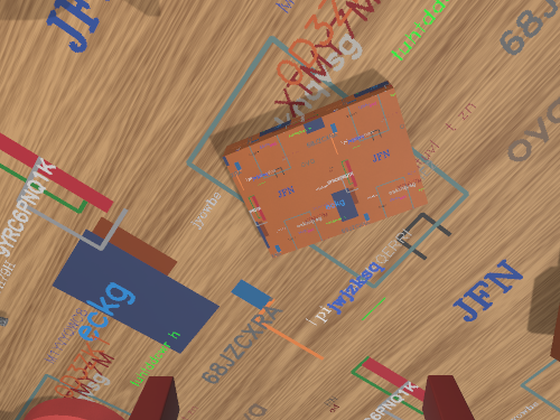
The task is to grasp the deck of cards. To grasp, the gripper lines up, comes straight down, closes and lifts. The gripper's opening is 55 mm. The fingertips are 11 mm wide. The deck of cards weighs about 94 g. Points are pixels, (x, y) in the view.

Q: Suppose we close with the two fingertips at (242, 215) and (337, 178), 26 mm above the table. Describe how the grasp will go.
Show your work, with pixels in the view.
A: Way in: clear.
Between the pads: nothing. They close 7 mm short of it.
Answer: The fingers miss it, and close on air.
